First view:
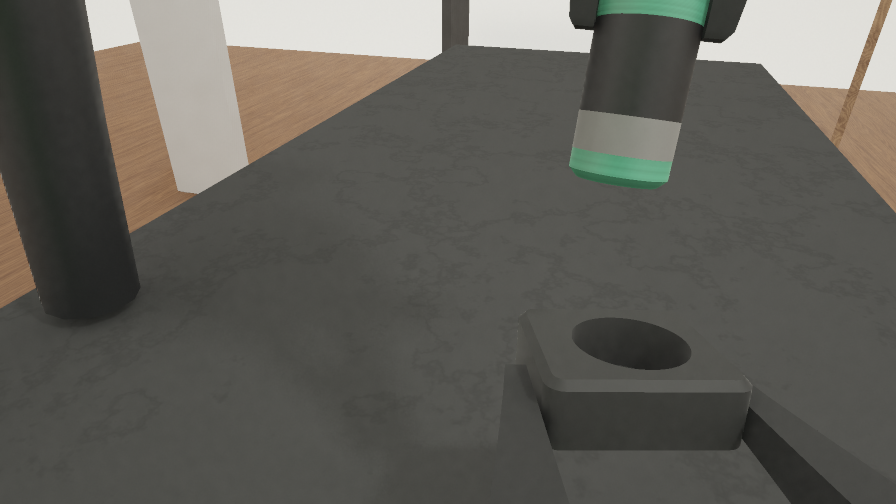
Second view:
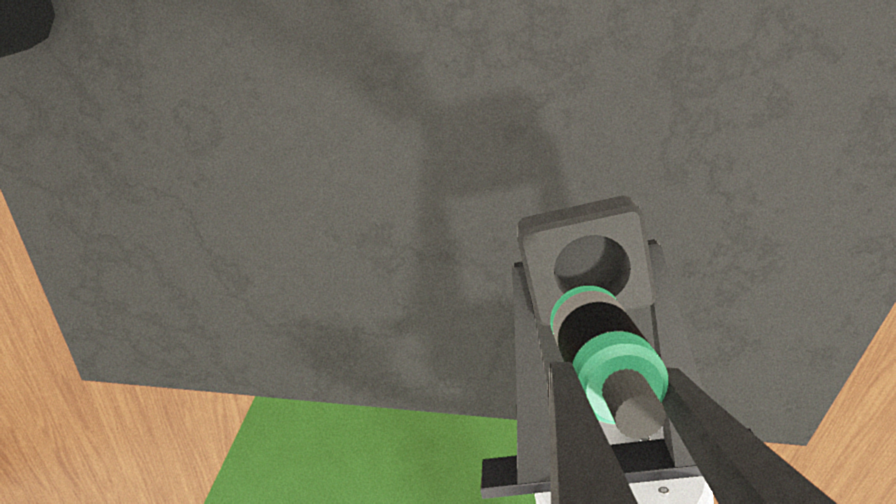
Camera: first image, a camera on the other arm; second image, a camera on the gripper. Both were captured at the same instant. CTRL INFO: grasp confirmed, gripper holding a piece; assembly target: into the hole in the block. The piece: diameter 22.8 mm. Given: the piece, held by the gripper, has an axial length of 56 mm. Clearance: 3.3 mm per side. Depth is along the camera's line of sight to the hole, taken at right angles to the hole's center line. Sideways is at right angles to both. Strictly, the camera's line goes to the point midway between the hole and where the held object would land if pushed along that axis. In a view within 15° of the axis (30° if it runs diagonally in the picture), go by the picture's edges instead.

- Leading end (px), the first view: [615, 181]
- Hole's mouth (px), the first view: [629, 341]
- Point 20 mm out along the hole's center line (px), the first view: [639, 267]
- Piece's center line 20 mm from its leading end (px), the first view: [633, 94]
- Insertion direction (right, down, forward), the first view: [-0.03, 0.96, 0.29]
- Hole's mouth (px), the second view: [592, 270]
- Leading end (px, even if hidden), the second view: [584, 316]
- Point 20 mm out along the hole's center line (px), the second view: [600, 291]
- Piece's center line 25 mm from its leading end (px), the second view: [604, 353]
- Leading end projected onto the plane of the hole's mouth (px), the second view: [571, 269]
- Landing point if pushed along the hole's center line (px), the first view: [597, 337]
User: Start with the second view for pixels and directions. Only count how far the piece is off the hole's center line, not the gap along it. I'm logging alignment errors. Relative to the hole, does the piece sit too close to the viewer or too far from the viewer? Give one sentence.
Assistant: It sits too close to the viewer.
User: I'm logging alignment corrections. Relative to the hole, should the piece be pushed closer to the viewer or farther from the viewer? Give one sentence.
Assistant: It should be pushed farther from the viewer.
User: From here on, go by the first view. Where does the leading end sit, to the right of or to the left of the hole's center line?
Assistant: Left
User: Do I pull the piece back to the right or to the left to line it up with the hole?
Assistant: right
